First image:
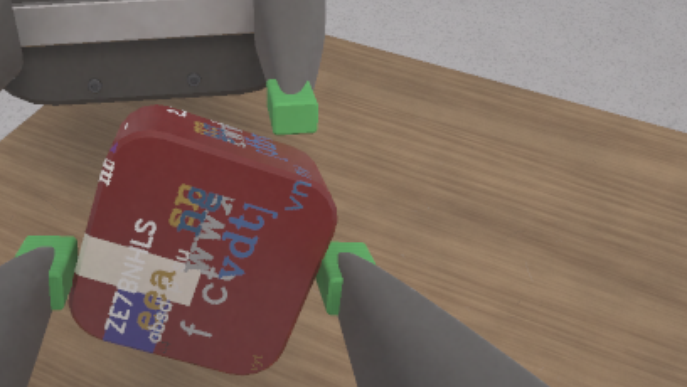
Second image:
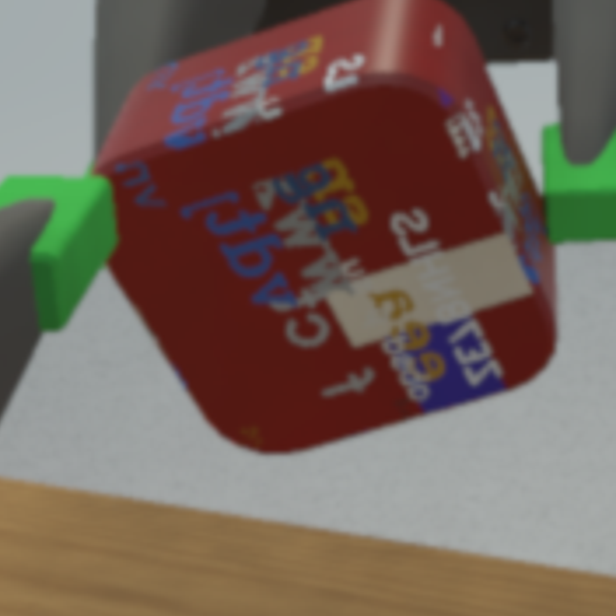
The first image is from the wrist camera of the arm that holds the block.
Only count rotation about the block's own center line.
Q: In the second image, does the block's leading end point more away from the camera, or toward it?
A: Toward

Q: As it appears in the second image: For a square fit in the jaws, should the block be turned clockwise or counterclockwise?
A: Clockwise

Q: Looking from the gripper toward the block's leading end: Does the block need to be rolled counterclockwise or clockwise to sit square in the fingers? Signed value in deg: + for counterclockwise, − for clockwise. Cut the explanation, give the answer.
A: +16

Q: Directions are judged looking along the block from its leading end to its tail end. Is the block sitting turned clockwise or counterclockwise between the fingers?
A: Counterclockwise

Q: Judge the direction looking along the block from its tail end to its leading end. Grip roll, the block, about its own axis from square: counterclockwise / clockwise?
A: Clockwise
